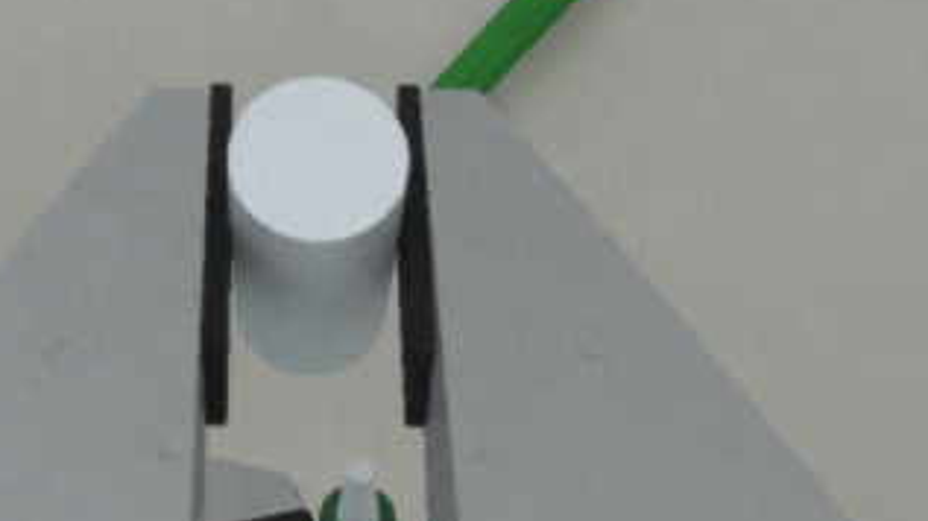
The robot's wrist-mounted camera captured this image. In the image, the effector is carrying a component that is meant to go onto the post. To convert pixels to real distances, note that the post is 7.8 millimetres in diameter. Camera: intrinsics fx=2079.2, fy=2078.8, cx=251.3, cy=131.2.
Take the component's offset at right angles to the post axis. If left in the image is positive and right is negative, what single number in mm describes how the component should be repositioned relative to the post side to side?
-4.9 mm
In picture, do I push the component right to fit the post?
Yes
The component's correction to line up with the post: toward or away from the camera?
Toward
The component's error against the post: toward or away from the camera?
Away
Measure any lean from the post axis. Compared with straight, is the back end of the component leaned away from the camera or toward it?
Toward the camera
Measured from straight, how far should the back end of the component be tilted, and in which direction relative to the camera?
16°, away from the camera
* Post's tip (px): (360, 471)
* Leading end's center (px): (310, 303)
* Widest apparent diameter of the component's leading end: 153 px
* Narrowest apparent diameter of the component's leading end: 143 px
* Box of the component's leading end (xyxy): [234, 233, 386, 376]
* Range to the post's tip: 18.7 cm
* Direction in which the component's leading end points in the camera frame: [0.01, 0.43, 0.90]
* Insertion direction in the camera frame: [0.00, 0.66, 0.75]
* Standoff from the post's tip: 22.4 mm
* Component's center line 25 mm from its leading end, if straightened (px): (316, 96)
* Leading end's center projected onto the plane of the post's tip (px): (306, 453)
